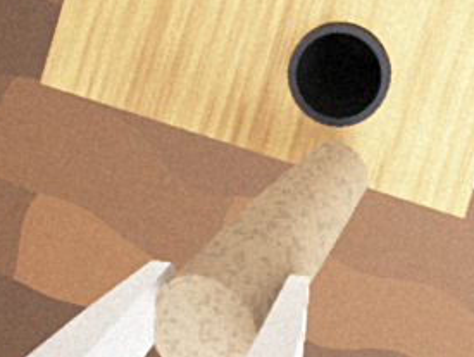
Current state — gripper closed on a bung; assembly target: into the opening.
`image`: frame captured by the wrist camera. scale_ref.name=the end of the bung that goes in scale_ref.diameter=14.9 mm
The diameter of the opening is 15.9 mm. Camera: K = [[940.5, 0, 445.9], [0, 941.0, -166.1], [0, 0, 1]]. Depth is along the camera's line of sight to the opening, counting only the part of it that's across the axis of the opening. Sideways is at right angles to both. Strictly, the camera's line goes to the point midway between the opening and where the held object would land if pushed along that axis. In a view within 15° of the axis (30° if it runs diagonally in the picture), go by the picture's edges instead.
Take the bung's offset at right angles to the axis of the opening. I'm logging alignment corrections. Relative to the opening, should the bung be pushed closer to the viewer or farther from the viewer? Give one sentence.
It should be pushed closer to the viewer.

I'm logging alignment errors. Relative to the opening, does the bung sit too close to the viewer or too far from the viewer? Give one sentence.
It sits too far from the viewer.

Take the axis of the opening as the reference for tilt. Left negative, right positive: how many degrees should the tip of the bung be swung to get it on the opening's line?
-10°

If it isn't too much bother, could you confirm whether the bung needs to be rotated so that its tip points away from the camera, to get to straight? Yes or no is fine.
Yes

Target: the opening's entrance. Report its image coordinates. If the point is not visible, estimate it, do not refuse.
[338, 75]

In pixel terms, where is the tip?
[336, 173]

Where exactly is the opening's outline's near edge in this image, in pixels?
[357, 36]

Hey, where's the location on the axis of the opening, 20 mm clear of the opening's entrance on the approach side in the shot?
[319, 108]

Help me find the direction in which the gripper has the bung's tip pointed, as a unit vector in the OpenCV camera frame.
[0.27, -0.11, 0.96]

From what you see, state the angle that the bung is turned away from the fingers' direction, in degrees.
18 deg

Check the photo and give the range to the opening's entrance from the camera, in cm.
17.8 cm

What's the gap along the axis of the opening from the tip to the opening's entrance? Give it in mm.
4.7 mm

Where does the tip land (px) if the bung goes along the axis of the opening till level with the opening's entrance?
[340, 163]

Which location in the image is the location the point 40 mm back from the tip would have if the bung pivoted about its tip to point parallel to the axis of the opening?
[291, 282]
